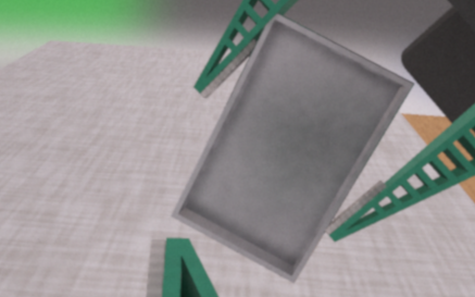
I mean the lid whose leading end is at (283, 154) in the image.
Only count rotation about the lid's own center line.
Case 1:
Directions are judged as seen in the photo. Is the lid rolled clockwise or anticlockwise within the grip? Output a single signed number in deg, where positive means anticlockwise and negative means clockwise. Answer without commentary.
+19
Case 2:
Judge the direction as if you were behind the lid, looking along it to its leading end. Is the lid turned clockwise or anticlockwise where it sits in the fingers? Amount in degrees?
clockwise, 19 degrees
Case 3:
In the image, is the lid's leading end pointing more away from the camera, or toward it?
toward
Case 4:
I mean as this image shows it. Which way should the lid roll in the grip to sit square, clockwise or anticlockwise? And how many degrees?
clockwise, 19 degrees
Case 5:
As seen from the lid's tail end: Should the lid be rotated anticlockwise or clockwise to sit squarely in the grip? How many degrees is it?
anticlockwise, 19 degrees
